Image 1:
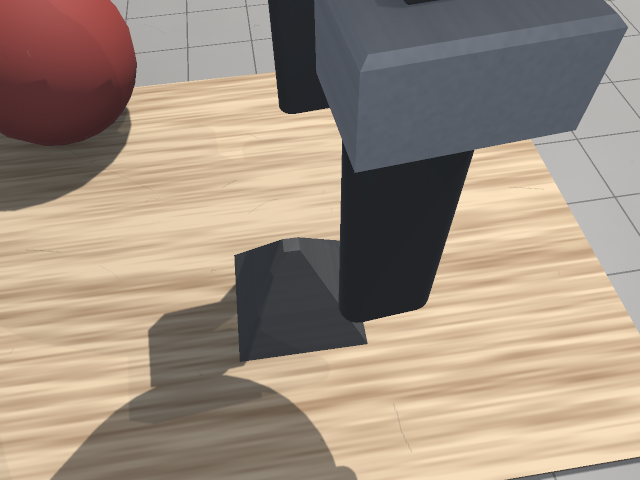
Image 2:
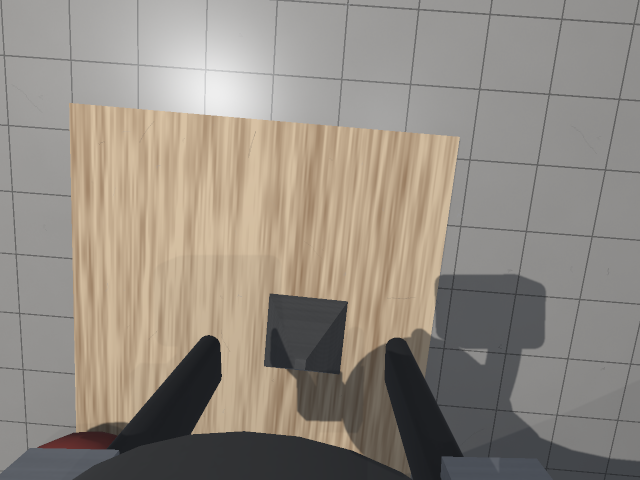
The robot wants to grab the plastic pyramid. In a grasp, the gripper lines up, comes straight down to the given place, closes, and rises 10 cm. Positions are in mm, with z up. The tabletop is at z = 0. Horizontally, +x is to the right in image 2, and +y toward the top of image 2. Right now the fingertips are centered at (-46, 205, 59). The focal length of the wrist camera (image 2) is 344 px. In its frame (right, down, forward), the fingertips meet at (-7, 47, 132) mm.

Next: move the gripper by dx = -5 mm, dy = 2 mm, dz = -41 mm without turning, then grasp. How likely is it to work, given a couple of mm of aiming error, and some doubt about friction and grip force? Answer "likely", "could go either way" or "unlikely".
could go either way

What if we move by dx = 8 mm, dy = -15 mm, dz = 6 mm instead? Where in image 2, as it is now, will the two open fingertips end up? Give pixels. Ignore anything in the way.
(239, 405) and (407, 408)

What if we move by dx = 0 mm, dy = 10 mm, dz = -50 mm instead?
(250, 296) and (370, 297)

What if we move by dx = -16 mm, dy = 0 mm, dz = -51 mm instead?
(221, 313) and (340, 314)

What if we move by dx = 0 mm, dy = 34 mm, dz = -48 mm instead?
(247, 251) and (371, 252)
